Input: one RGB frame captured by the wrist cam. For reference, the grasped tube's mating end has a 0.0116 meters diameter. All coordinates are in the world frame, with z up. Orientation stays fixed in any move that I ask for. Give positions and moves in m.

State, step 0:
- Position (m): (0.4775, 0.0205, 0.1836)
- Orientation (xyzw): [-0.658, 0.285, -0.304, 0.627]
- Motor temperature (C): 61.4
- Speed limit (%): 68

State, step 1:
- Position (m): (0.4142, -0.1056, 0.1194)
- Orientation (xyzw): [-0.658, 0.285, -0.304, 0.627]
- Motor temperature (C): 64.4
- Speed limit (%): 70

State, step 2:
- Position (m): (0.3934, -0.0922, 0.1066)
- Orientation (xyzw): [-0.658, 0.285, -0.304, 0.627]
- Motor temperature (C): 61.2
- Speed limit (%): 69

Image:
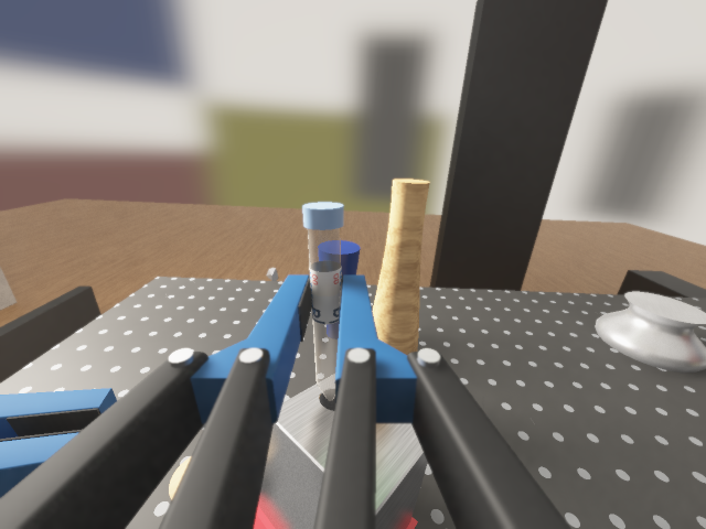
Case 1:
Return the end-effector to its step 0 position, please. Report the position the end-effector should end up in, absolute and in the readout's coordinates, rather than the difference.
(0.4775, 0.0205, 0.1836)
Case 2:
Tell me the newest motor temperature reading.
61.2 C
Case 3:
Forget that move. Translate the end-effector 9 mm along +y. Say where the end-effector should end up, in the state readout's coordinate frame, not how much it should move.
(0.3934, -0.0832, 0.1066)
